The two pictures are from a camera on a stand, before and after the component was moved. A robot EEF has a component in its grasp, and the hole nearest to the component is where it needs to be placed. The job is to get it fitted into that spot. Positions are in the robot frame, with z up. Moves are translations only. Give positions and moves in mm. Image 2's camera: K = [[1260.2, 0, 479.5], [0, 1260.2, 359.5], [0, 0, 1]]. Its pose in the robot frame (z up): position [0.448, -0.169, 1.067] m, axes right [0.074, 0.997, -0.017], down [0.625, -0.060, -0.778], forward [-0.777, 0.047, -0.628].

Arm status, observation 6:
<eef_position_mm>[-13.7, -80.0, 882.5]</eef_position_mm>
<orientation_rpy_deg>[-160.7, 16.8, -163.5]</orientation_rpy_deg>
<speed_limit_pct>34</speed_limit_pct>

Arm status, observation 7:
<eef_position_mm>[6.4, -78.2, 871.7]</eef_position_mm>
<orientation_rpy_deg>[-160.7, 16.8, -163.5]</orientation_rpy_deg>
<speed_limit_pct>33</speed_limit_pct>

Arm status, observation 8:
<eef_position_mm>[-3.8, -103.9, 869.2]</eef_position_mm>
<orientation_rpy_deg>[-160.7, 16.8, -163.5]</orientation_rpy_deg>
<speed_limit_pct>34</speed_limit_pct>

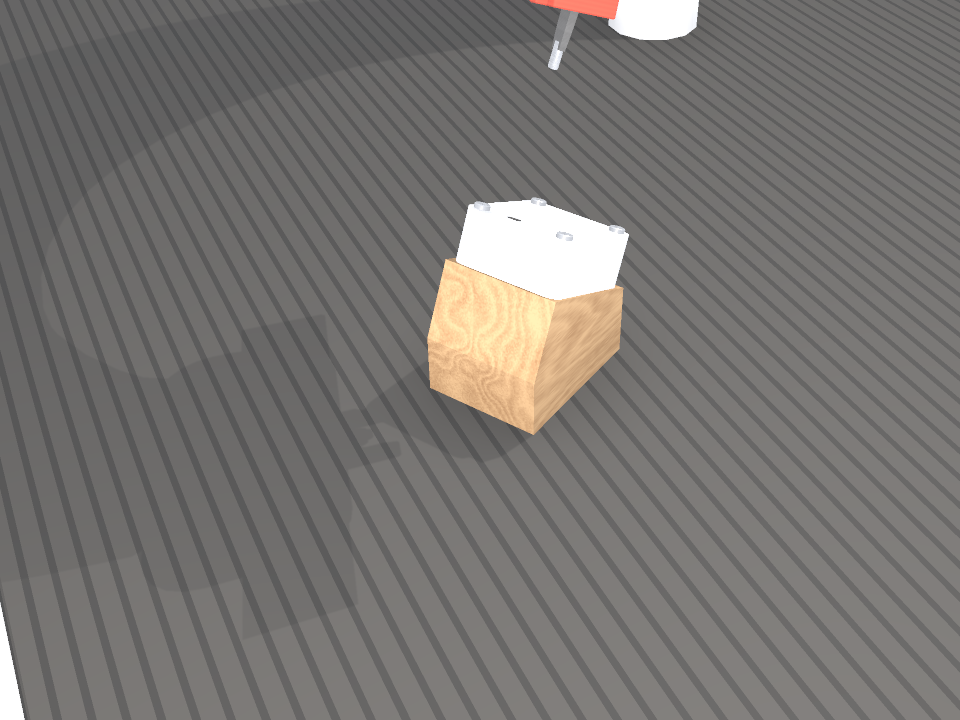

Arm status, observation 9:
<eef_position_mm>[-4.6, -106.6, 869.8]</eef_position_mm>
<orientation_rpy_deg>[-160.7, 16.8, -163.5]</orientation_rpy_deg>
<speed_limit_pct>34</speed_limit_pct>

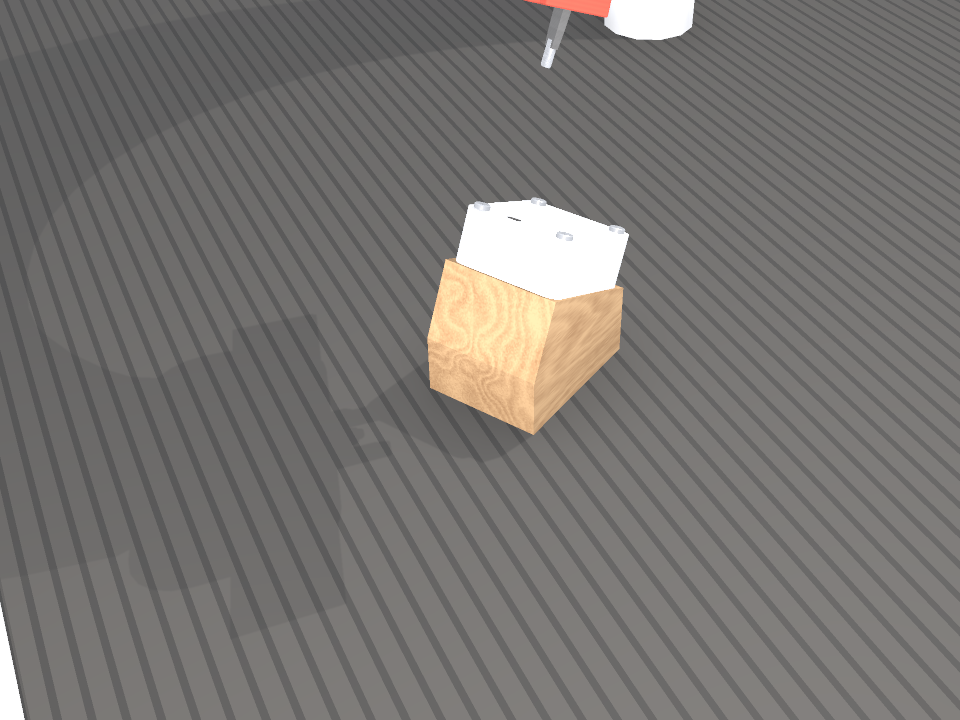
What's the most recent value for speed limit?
34%

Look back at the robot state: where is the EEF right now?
[-4.6, -106.6, 869.8]
